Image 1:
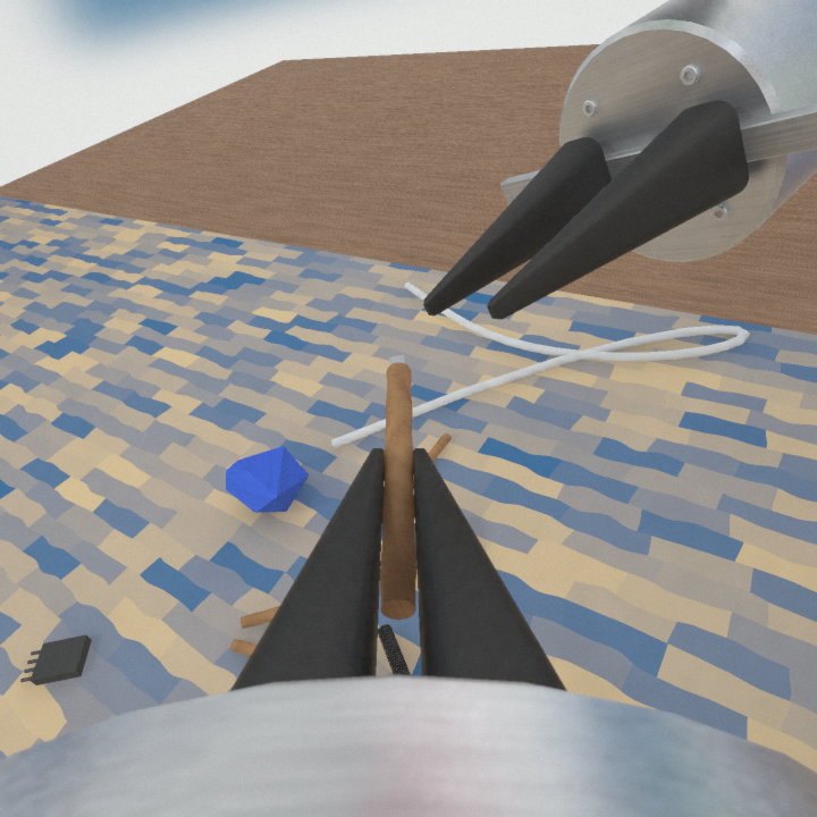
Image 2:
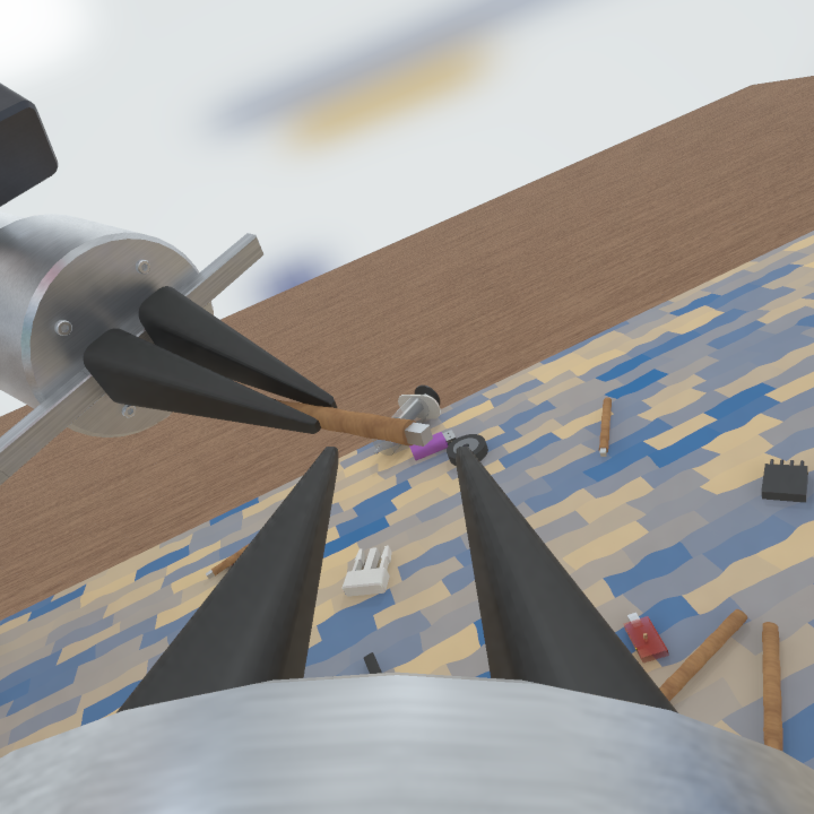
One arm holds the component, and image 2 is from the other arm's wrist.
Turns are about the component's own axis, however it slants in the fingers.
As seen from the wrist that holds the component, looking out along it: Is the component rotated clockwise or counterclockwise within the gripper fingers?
Counterclockwise
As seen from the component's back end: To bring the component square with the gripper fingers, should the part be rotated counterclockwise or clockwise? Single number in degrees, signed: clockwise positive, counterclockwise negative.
15
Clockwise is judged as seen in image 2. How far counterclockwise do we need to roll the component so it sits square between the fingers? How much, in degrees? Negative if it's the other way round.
15
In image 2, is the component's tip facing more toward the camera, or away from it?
Toward
